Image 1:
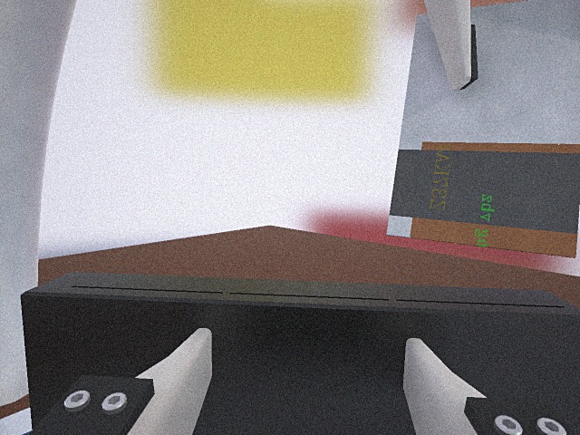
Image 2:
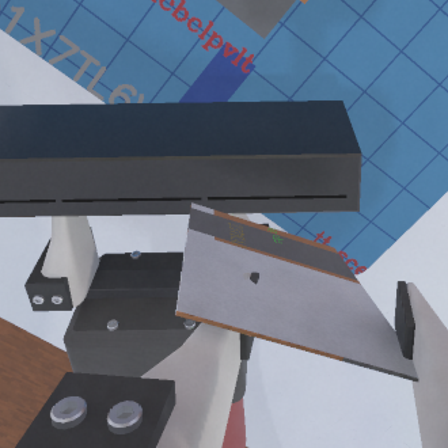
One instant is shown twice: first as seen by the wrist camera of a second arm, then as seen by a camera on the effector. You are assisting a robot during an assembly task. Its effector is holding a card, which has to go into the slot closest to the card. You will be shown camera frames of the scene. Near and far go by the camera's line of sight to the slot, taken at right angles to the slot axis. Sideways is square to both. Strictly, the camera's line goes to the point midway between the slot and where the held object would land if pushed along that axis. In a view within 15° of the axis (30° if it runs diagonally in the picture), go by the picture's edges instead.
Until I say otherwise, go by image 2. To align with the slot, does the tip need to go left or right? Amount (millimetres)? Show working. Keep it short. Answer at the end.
Tip at (264, 226), slot at (277, 197)
Gap along the axis ≈ 19.7 mm
Pushed straight in, it lands at (265, 199)
Its miss has a component of 11.6 px left
Scale that way ≈ 2.56 px/mm
Offset = 11.6 / 2.56 = 4.5 mm
Final answer: 4.5 mm right

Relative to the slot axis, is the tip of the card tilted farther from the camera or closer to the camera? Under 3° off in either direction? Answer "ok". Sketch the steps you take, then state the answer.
If it were straight, the card would be seen about 32° from end-on
It's seen about 17° from end-on
Its rear end leans 32 - 17 = 15° closer to the camera, so its tip points farther from the camera
Final answer: farther

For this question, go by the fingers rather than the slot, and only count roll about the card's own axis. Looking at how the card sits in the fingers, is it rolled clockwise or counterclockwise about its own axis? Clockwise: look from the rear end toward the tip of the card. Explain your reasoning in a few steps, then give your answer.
Across its tip, its midline runs from (195, 205) to (330, 247)
Square in the fingers, that would run from (191, 227) to (334, 225)
So it's rolled about 18° clockwise
Final answer: clockwise

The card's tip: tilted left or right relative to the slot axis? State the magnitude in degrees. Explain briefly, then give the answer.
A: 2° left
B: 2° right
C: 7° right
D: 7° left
Tip at (264, 226)
50 mm back along its center line: (283, 280)
If it were straight, that would be at (259, 326)
The difference has a component of 23.1 px right
At about 3.78 px/mm, that's 23.1 / 3.78 = 6.1 mm
Its rear end leans asin(6.1 / 50) = 7° that way, so its tip points left
Final answer: D

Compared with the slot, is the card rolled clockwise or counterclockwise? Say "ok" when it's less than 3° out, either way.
clockwise

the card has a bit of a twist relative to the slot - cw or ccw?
cw
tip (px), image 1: (471, 245)
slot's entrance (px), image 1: (479, 303)
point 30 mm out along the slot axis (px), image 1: (488, 213)
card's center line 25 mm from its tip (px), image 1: (479, 170)
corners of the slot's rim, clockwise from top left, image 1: (398, 299), (560, 306), (562, 307), (399, 300)
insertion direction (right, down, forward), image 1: [-0.02, 0.99, 0.14]
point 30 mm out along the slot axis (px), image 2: (277, 240)
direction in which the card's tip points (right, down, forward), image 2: [-0.14, -0.09, 0.99]
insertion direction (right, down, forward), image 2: [-0.01, -0.35, 0.94]
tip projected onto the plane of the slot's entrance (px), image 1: (466, 303)
